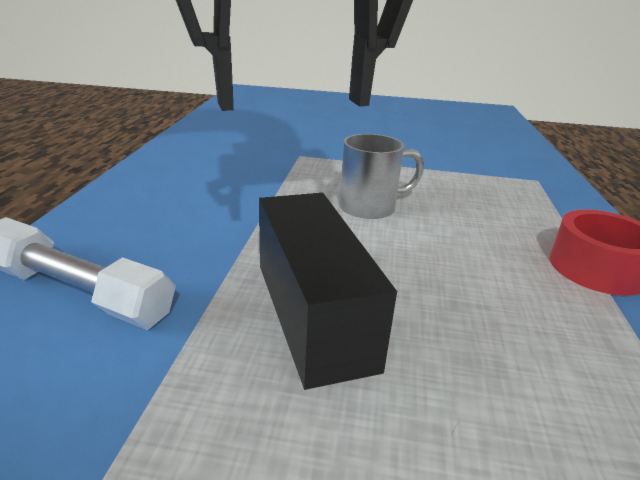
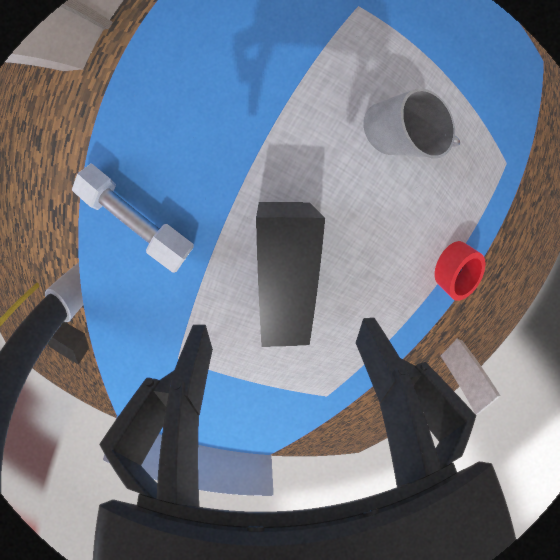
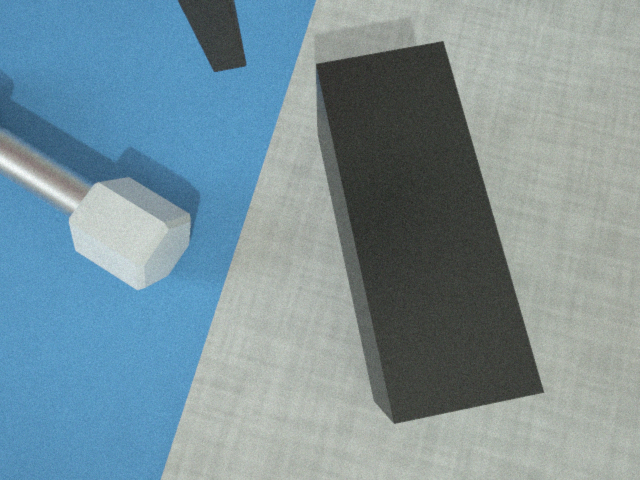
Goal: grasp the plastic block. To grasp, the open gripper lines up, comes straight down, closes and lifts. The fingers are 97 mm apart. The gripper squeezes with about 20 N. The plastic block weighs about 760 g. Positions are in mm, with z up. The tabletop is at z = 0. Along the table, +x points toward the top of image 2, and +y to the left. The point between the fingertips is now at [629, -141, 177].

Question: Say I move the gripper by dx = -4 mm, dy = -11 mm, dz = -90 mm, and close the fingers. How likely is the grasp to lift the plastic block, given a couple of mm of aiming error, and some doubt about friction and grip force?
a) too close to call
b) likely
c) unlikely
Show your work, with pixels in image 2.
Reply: Open fingertips: [240, 273] and [337, 271]
Their height above the table: 87 mm
Way in: clear.
Between the pads: nothing. They close 8 mm short of it.
Answer: c
